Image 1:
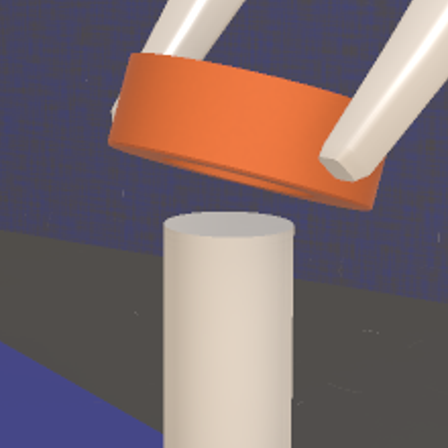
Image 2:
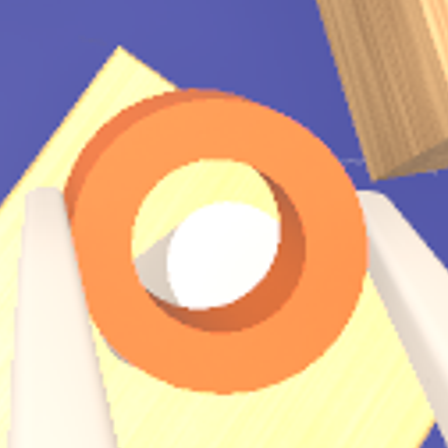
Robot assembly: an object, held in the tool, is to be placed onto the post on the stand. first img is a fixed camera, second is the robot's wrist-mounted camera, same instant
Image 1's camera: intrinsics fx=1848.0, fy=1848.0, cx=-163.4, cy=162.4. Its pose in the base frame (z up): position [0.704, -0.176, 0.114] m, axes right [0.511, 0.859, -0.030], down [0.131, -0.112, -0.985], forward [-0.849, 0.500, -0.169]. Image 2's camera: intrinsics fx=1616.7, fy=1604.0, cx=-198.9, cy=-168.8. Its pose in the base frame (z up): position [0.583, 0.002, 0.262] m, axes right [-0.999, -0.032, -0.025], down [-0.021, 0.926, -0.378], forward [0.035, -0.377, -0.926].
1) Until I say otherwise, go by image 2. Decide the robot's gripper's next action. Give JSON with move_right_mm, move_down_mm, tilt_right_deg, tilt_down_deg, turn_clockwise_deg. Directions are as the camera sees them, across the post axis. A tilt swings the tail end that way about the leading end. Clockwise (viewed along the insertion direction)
{"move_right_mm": 5.3, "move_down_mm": 3.8, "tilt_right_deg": 1, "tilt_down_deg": -19, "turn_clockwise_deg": 0}
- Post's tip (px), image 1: (228, 224)
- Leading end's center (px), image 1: (237, 177)
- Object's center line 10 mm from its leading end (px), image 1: (258, 95)
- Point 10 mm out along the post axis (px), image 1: (228, 143)
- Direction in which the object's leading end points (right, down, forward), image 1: [-0.25, 0.97, 0.00]
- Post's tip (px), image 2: (234, 268)
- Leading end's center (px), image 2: (197, 226)
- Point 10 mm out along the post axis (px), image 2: (254, 257)
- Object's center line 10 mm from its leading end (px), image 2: (216, 244)
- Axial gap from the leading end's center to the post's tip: 6.9 mm
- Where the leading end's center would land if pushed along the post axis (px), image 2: (185, 235)
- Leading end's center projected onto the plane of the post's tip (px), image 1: (236, 235)
